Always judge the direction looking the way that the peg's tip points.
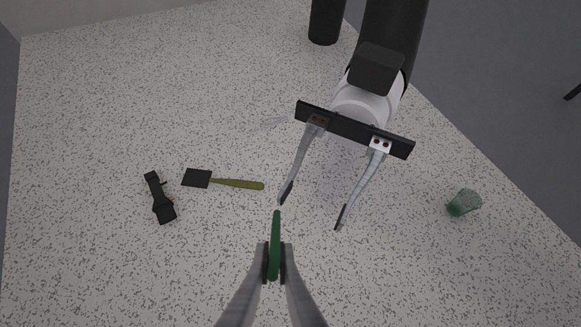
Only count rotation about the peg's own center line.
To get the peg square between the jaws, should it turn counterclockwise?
yes

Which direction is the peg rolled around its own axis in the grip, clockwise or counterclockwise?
clockwise
